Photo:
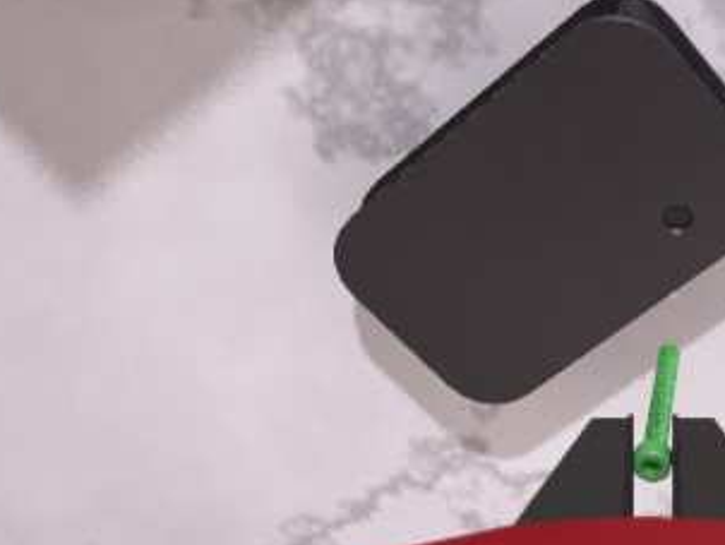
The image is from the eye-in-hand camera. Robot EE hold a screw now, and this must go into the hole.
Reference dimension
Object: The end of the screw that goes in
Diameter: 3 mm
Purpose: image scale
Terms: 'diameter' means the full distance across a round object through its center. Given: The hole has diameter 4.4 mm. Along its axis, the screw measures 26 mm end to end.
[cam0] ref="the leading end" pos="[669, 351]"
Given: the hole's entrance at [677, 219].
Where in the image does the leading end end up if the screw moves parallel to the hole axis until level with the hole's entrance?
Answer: [677, 217]
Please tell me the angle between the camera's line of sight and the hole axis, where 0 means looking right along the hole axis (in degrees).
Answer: 24
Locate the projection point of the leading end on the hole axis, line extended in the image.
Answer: [669, 354]
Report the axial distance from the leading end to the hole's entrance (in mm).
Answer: 46
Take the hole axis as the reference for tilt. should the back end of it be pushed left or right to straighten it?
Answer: right
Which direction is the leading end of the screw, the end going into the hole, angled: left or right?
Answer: right
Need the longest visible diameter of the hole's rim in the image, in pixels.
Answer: 25
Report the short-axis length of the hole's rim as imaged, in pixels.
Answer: 22
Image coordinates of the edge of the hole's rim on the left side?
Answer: [665, 218]
